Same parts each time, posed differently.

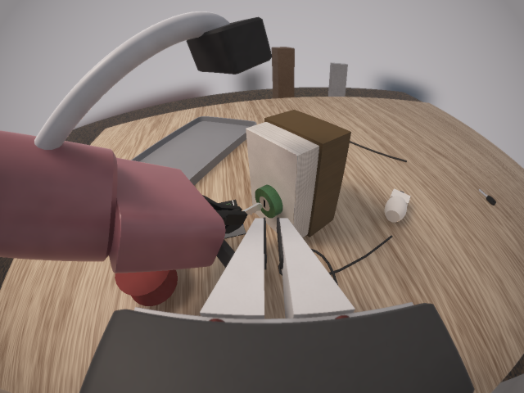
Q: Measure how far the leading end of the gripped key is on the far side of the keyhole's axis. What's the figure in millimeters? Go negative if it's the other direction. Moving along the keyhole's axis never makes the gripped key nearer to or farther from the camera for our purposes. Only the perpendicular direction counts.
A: 0

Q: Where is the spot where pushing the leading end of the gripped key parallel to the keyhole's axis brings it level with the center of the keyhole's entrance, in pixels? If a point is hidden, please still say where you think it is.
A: x=264, y=203

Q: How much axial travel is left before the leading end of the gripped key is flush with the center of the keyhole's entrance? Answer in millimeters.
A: 3 mm

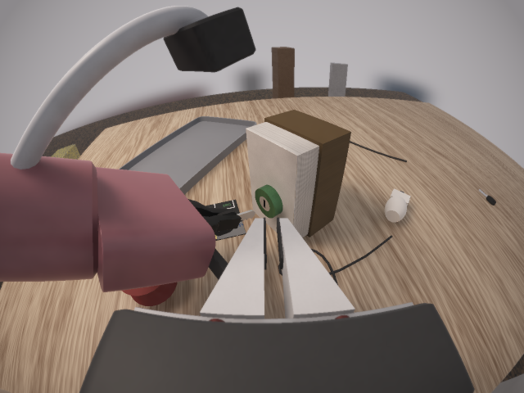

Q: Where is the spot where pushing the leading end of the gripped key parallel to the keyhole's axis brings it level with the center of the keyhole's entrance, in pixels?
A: x=266, y=206

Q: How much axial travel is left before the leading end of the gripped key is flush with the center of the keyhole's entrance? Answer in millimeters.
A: 13 mm

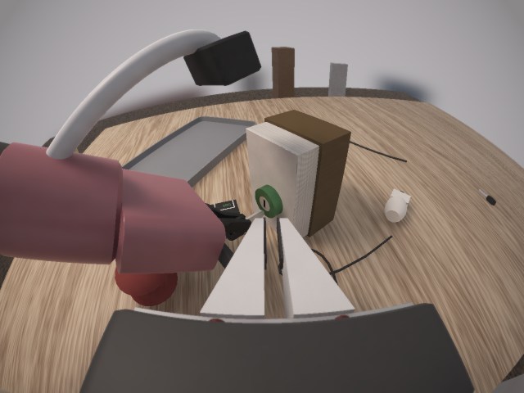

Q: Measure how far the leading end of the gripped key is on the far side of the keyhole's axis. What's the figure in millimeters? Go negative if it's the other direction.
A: +7

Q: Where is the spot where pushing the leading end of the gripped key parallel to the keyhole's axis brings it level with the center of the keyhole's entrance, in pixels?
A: x=265, y=211

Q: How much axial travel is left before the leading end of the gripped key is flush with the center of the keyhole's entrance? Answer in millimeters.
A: 2 mm

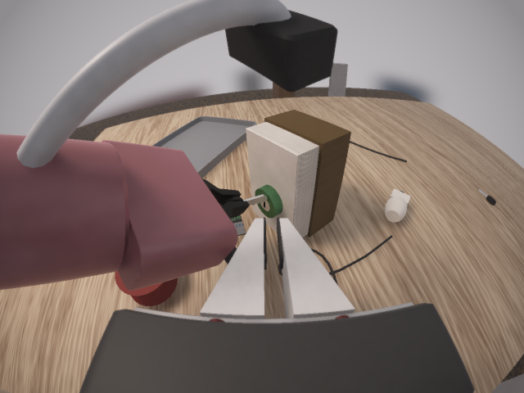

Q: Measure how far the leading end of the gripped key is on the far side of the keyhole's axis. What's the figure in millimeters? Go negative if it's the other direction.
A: -10

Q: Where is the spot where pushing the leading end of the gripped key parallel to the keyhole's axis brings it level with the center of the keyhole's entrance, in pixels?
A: x=267, y=197

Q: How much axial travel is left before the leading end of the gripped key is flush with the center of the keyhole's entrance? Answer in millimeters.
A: 0 mm

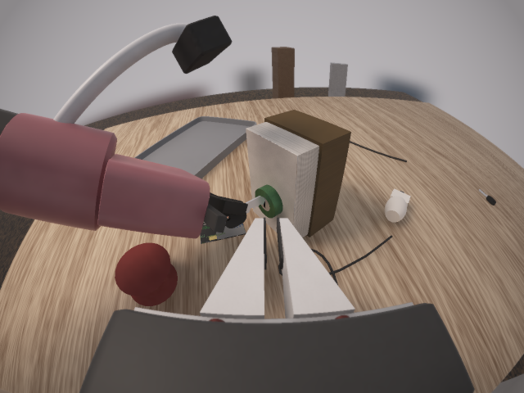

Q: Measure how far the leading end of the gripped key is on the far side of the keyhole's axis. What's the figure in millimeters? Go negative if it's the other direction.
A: -4

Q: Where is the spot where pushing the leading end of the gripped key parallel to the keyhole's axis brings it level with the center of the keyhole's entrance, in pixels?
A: x=264, y=198

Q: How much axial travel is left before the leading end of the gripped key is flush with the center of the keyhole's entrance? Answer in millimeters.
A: 0 mm

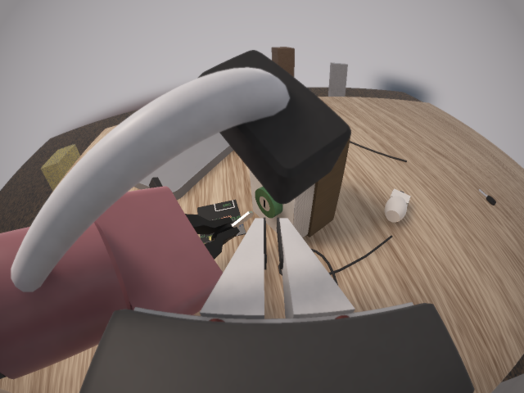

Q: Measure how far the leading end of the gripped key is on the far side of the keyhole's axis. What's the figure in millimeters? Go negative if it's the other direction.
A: -5

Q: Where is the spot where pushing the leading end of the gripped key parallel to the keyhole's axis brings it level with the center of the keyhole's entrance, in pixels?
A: x=267, y=204

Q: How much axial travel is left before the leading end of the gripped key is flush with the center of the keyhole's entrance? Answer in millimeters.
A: 16 mm

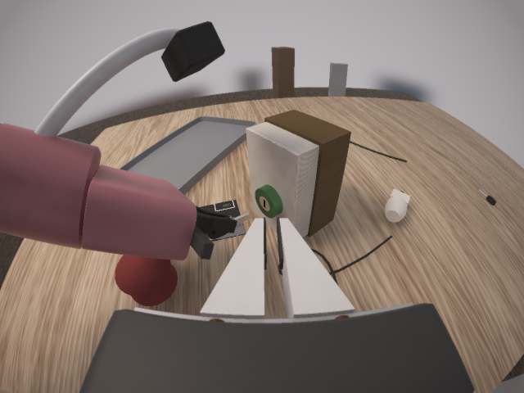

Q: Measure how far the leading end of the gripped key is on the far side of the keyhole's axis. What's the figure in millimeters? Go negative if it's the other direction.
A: +1

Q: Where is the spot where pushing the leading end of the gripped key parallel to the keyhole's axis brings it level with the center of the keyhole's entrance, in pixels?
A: x=265, y=207

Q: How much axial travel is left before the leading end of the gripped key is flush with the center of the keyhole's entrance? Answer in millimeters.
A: 16 mm

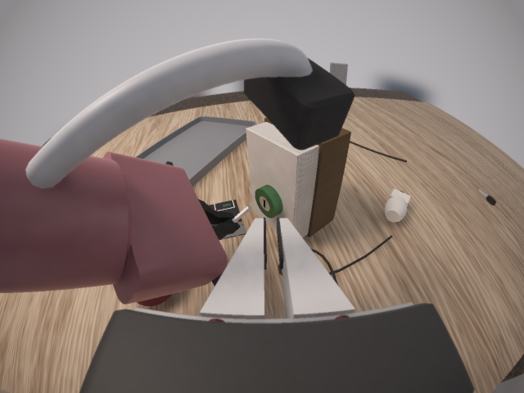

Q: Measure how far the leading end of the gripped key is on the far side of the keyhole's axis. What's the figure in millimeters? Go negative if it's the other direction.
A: +2

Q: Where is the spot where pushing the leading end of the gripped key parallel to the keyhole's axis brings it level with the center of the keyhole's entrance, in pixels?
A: x=261, y=200

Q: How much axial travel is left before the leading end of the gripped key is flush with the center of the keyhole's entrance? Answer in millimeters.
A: 12 mm
